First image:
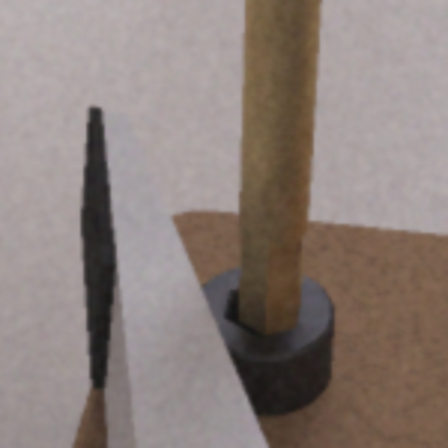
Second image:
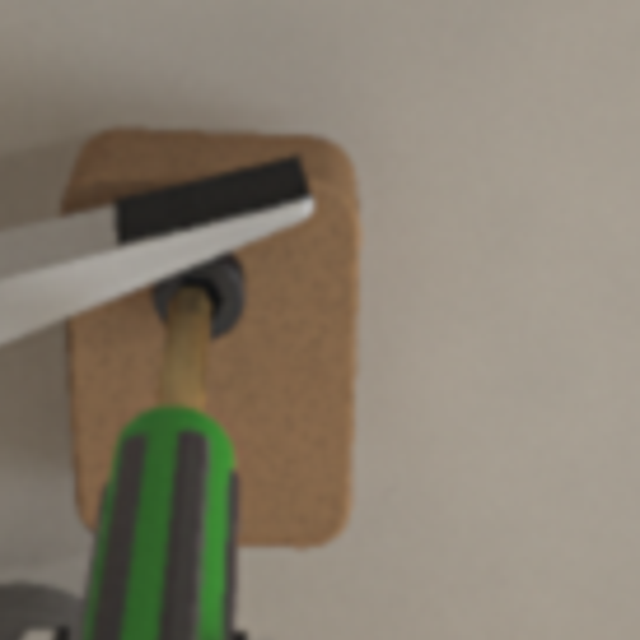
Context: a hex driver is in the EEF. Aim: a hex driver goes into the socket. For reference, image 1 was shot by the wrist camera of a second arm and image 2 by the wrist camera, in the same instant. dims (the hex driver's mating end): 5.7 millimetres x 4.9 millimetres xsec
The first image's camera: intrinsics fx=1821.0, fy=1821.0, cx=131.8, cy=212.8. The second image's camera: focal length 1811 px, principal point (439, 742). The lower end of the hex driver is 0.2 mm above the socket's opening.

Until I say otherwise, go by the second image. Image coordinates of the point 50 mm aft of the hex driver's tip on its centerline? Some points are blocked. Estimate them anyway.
(173, 467)

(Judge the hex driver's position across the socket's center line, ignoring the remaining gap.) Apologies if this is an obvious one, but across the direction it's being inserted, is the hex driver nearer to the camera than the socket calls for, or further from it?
further

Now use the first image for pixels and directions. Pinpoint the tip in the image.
(269, 316)

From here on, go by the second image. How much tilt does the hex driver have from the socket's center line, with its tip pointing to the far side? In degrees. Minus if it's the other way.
0

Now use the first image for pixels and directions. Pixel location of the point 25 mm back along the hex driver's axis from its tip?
(280, 68)

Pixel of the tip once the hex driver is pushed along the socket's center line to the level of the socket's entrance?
(269, 317)

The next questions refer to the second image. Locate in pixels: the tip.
(190, 304)

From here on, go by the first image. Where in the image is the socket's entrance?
(262, 308)

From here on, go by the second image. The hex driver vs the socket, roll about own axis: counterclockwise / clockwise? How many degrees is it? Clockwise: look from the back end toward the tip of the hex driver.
Clockwise, 1°

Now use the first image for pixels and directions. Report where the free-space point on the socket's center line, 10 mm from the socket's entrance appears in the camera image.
(265, 216)

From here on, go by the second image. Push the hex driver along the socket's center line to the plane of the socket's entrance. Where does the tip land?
(190, 304)

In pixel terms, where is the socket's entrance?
(198, 299)

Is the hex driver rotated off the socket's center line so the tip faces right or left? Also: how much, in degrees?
Left, 1°

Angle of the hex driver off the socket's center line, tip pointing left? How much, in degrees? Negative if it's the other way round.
1

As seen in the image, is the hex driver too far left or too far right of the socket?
Too far left

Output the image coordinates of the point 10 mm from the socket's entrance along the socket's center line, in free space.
(195, 326)
